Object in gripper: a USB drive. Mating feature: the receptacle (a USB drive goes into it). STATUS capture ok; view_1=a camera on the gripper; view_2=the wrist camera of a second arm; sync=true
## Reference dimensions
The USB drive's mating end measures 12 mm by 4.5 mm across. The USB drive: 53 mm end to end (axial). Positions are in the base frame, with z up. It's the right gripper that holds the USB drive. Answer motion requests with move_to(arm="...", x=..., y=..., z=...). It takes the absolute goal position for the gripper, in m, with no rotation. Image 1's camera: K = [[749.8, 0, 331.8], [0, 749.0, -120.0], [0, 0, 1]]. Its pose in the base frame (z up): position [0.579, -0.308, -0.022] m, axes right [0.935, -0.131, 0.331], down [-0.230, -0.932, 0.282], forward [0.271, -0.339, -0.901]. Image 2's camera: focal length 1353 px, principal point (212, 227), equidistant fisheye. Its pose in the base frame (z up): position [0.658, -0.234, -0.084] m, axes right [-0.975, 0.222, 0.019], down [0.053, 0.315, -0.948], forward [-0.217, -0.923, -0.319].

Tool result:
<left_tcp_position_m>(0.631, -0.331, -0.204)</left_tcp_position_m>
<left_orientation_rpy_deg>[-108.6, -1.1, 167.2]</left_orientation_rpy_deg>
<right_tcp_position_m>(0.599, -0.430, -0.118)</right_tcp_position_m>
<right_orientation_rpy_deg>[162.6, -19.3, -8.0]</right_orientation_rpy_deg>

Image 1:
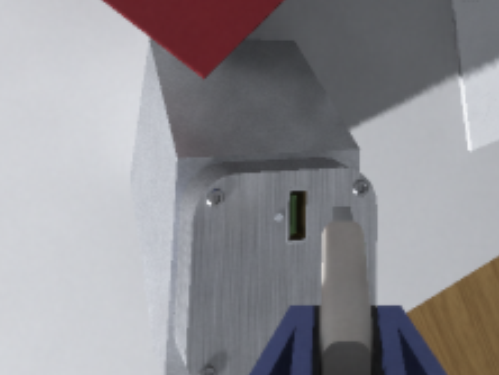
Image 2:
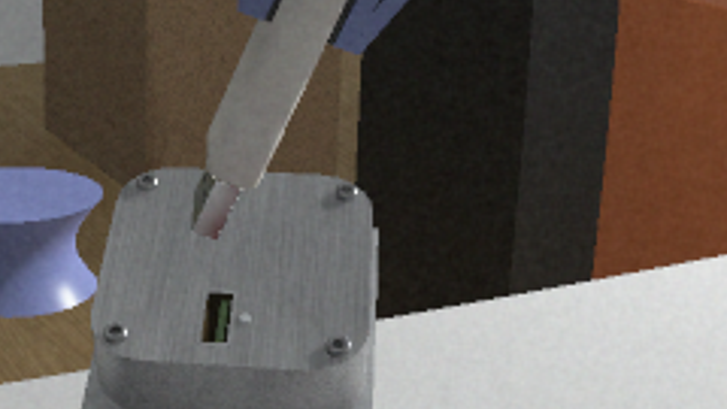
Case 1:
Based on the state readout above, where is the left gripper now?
(0.631, -0.331, -0.204)
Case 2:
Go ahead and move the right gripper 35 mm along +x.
move_to(arm="right", x=0.634, y=-0.430, z=-0.118)
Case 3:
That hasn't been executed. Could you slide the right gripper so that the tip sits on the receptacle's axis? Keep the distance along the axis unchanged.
move_to(arm="right", x=0.597, y=-0.432, z=-0.117)
